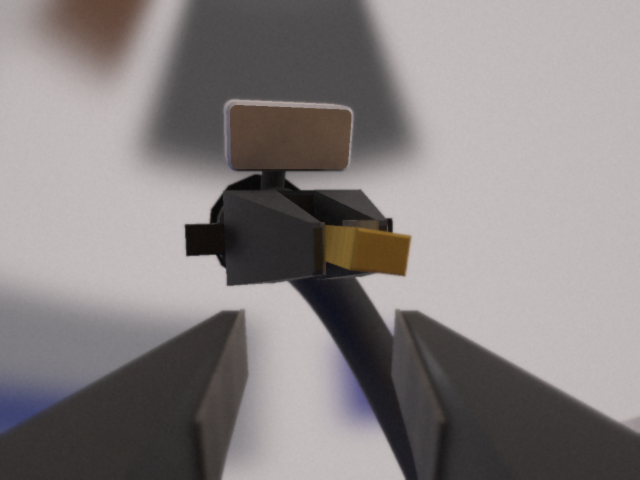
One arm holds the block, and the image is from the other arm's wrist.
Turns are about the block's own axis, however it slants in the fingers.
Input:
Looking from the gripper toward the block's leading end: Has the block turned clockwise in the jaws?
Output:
No

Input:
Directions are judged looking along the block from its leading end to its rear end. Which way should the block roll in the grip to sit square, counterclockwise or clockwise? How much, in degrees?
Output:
Counterclockwise, 9.9 deg

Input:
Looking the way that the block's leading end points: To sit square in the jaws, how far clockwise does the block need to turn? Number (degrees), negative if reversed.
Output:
9.9
